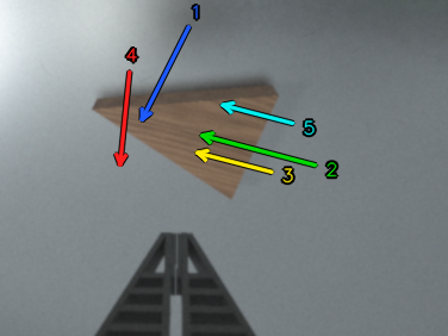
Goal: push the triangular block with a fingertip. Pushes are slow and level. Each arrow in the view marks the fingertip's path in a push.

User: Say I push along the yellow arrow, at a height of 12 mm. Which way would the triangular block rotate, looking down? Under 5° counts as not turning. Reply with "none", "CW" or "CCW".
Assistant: CW
